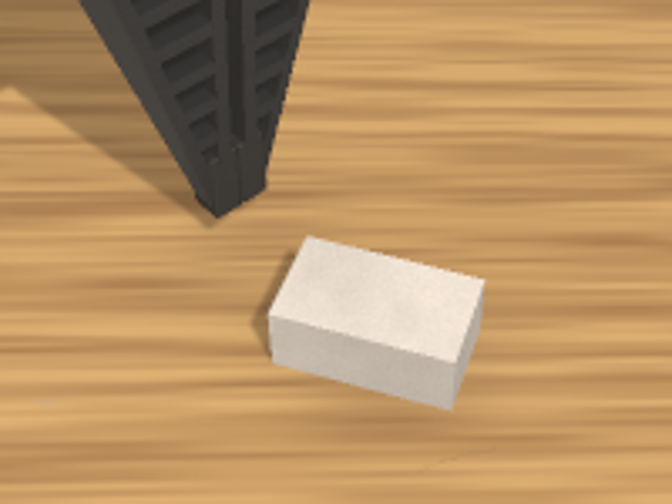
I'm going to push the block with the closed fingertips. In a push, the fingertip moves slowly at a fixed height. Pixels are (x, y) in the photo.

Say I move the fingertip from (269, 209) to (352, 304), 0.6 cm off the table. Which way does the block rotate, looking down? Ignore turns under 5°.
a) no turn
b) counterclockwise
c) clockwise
b
